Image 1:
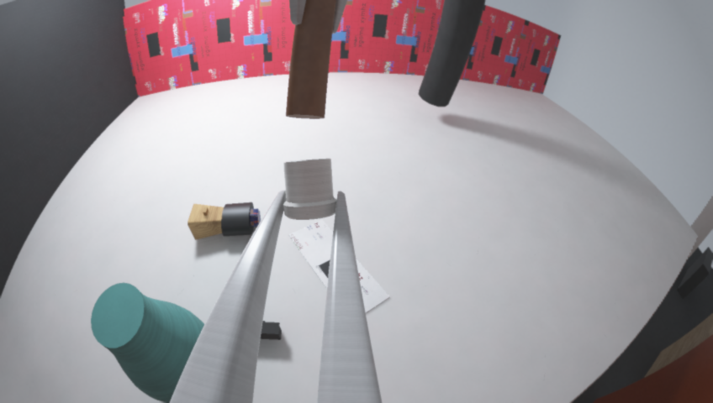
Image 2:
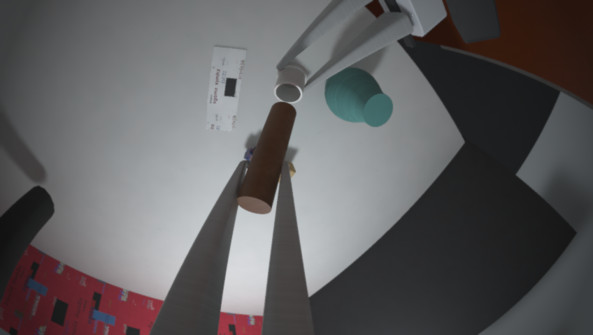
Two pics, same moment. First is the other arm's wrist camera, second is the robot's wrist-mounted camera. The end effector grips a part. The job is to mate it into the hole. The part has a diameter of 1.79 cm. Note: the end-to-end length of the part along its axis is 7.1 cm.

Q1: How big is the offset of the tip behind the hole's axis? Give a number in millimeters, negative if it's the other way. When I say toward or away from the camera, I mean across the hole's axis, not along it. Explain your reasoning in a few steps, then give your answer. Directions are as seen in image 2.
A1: Image 2: tip at (283, 112), hole at (288, 93)
Image 1: tip at (305, 117), hole at (307, 159)
Let g be the gap along the axis, d the offset away from image 2's camera, and s the offset to the right in image 2
s ≈ -0.1 mm
In image 2 it looks 13.2 mm out along the axis: 0.68 g + 0.74 d = 13.2
In image 1 it looks 19.4 mm out along the axis: 1.0 g - 0.01 d = 19.4
Solving: g = 19.4 mm, d = 0.0 mm
So: 0.0
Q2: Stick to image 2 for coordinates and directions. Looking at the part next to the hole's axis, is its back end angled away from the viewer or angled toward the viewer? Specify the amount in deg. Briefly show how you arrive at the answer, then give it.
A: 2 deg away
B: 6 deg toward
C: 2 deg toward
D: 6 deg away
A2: If it were straight, the part would be seen about 47° from end-on
It's seen about 41° from end-on
Its back end leans 47 - 41 = 6° toward the viewer, so its tip points away from the viewer
So: B
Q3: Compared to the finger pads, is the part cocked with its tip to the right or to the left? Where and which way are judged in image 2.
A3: Right
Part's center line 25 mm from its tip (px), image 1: (309, 64)
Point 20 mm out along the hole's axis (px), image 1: (304, 115)
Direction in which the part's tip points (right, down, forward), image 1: [-0.07, 0.98, 0.19]
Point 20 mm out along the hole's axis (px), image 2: (283, 112)
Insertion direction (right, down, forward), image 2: [0.13, -0.86, 0.50]
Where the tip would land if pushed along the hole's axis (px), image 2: (287, 93)
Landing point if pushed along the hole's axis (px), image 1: (307, 159)
